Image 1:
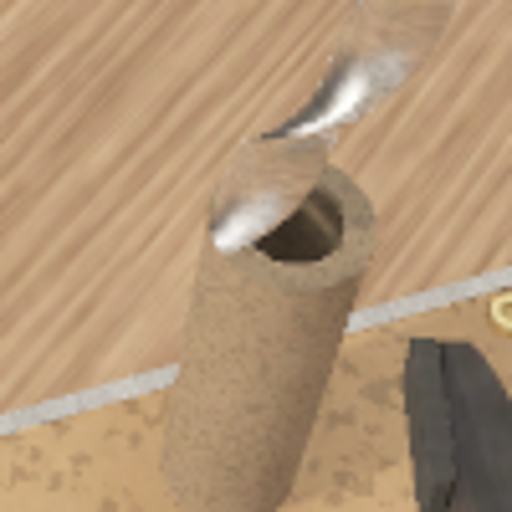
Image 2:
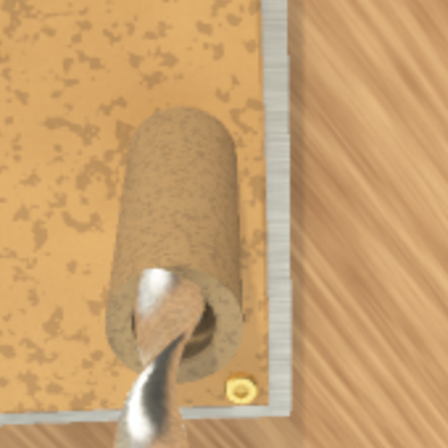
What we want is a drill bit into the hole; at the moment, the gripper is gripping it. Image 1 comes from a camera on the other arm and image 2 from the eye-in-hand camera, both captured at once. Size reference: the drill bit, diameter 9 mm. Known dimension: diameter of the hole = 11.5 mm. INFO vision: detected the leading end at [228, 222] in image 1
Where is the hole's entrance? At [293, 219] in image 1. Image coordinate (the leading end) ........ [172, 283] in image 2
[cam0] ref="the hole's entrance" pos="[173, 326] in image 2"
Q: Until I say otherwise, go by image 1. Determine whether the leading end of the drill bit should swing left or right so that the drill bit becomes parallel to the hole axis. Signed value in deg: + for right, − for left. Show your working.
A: Leading end at [228, 222]
30 mm back along its center line: [376, 48]
If it were straight, that would be at [268, 35]
The difference has a component of 108.6 px right
At about 10.62 px/mm, that's 108.6 / 10.62 = 10.2 mm
Its rear end leans asin(10.2 / 30) = 20° that way, so its leading end points left
Answer: +20
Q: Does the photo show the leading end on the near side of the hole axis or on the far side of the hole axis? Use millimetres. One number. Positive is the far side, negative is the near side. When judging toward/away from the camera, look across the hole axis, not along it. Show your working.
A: Image 1: leading end at [228, 222], hole at [293, 219]
Image 2: leading end at [172, 283], hole at [173, 326]
Let g be the gap along the axis, d the offset away from image 1's camera, and s the offset to the right in image 1
s ≈ -6.8 mm
In image 1 it looks -2.1 mm out along the axis: 0.61 g + 0.8 d + 0.02 s = -2.1
In image 2 it looks -0.4 mm across the axis (right is positive): 0.88 d - 0.48 s = -0.4
Solving: g = 2.2 mm, d = -4.2 mm
Answer: -4.2
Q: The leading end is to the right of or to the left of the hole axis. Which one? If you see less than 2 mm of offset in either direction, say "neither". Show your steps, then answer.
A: Leading end at [228, 222], hole at [293, 219]
Gap along the axis ≈ 2.3 mm
Pushed straight in, it lands at [225, 234]
Its miss has a component of 61.9 px left
Scale that way ≈ 9.14 px/mm
Offset = 61.9 / 9.14 = 6.8 mm
Answer: left
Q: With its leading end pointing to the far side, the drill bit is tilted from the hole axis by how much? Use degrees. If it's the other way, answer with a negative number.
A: -7
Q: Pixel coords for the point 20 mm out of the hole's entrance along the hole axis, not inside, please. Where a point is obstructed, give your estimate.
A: [324, 103]
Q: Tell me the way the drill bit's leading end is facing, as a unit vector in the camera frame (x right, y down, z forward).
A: [-0.42, 0.56, 0.71]
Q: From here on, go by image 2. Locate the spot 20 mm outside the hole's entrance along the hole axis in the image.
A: [169, 411]
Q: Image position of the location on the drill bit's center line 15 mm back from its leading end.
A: [160, 376]
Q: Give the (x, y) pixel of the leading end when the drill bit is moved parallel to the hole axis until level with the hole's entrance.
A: [173, 275]
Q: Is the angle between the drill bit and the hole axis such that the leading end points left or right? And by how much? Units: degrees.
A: 4° right
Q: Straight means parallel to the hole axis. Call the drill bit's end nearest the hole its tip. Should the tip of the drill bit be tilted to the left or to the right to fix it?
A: The tip should be tilted to the left.
